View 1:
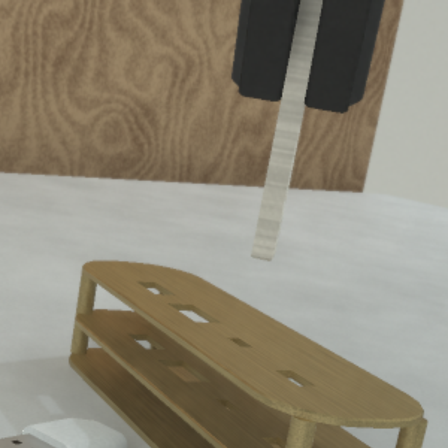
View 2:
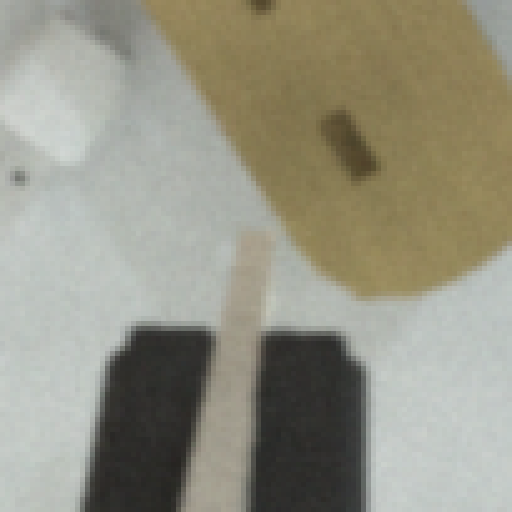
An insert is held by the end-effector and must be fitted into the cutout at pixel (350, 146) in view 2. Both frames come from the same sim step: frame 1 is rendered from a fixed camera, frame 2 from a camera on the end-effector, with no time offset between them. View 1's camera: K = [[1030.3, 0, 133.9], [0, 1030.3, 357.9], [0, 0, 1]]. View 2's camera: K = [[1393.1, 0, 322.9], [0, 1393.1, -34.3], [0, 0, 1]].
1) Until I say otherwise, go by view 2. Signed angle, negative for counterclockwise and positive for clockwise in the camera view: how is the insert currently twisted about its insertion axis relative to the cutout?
33°
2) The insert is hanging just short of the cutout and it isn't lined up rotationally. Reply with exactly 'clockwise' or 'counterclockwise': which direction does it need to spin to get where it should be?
counterclockwise
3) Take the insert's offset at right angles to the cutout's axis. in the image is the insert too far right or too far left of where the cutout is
too far left
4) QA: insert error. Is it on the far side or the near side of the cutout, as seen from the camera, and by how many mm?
Far side, 9 mm
